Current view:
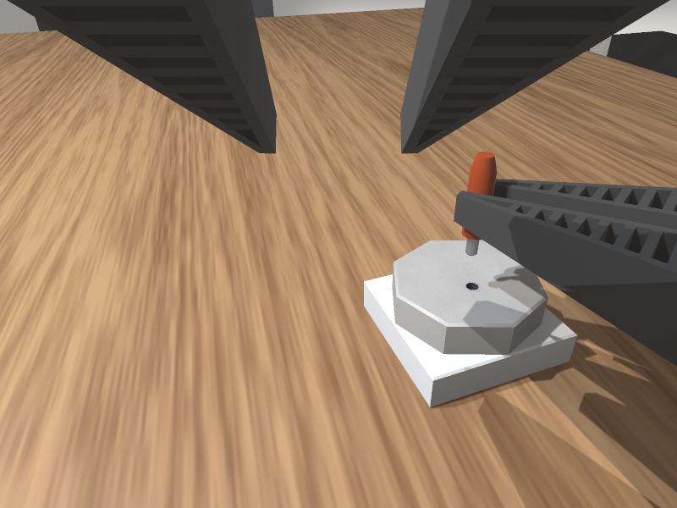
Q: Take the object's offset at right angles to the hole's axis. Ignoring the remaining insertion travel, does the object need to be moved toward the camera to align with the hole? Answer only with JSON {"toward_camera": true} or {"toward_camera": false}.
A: {"toward_camera": false}
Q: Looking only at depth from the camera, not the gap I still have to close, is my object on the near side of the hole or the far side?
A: It's on the near side.
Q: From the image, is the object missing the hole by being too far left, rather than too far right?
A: Yes
